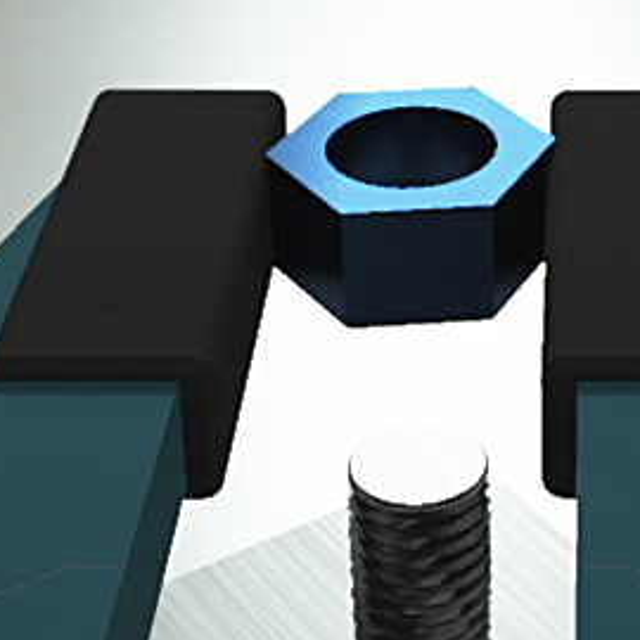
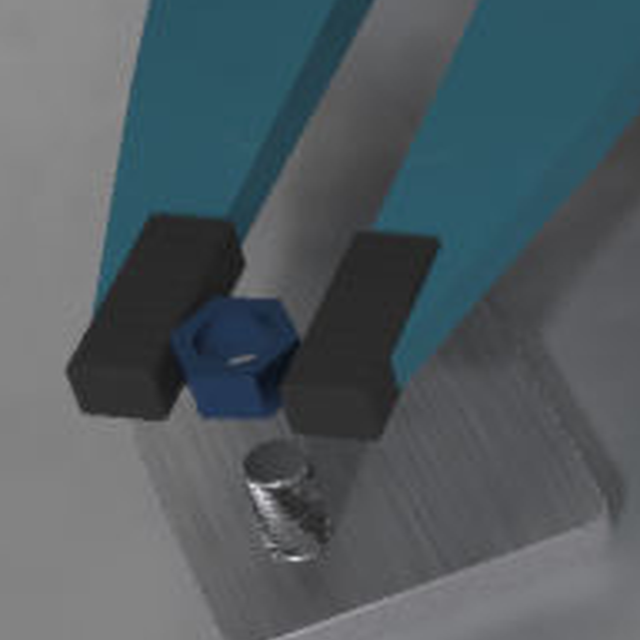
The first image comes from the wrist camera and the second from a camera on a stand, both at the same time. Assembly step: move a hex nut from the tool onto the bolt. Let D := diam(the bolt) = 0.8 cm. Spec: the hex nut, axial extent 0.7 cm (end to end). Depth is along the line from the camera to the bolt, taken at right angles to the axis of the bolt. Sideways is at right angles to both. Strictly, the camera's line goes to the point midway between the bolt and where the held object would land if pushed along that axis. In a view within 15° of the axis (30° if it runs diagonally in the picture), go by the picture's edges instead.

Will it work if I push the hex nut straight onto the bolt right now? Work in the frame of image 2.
Yes. It's lined up and straight, so guide it straight on.
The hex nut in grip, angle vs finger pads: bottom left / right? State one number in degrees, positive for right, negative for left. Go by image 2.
0
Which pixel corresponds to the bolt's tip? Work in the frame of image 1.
(418, 461)
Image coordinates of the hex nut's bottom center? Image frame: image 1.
(414, 261)
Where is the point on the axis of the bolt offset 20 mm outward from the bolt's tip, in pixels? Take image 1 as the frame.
(408, 132)
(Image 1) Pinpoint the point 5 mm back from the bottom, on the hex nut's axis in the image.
(412, 177)
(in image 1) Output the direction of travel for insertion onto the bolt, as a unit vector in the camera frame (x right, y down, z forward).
[0.00, 0.94, 0.35]
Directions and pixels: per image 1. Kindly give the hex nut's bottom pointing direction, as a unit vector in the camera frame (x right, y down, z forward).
[0.00, 0.94, 0.35]
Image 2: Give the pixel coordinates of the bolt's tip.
(274, 461)
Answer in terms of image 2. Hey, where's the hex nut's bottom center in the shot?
(248, 381)
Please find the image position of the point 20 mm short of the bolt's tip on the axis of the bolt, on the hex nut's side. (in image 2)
(233, 331)
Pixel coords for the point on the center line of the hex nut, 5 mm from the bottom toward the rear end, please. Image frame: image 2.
(237, 348)
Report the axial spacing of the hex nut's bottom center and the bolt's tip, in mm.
12.4 mm
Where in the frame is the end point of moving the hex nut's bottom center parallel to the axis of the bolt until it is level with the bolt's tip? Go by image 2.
(273, 461)
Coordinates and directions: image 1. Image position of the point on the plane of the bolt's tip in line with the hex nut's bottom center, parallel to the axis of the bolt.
(420, 461)
